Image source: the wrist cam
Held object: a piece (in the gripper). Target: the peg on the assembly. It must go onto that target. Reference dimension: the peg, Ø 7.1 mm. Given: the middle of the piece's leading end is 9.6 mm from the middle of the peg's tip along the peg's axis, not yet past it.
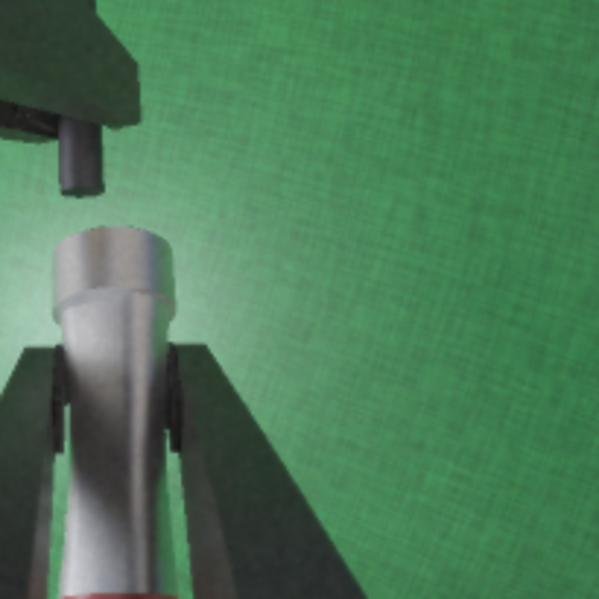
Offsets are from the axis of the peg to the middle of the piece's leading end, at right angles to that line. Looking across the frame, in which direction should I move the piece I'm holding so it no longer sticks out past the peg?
To the left.
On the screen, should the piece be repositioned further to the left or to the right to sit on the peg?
It should be repositioned further to the left.
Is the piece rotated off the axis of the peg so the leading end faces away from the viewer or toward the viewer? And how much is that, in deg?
17° away
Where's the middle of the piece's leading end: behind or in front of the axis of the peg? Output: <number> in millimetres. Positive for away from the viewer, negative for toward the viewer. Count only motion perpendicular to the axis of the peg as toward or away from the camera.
1.8
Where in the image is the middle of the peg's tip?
(82, 192)
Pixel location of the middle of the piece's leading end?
(112, 254)
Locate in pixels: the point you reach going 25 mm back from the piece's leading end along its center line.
(116, 408)
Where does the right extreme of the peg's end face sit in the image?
(104, 192)
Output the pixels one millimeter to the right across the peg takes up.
6.4
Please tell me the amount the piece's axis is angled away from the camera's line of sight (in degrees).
62
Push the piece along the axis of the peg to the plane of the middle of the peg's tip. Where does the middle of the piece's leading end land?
(110, 194)
